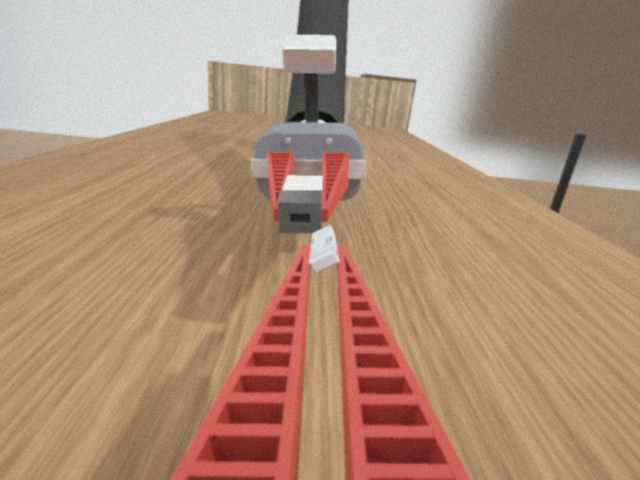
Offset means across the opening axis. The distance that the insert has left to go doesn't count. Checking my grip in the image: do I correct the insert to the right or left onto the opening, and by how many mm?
Left, 13.3 mm
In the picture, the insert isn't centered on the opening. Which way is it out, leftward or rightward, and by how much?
Rightward, 13.3 mm
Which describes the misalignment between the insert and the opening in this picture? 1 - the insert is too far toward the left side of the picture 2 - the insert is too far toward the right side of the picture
2
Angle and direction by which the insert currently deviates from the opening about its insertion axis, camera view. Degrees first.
26° counterclockwise
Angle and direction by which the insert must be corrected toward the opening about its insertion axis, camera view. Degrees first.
26° clockwise
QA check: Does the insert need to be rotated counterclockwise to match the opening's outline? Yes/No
No
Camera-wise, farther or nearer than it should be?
Farther
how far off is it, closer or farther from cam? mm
farther, 2.9 mm
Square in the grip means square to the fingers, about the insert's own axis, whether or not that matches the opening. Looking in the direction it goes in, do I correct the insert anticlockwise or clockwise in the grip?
clockwise
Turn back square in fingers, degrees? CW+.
+26°
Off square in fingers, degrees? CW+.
-26°
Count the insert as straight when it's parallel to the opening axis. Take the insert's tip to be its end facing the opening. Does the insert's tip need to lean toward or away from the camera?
It needs to lean toward the camera.
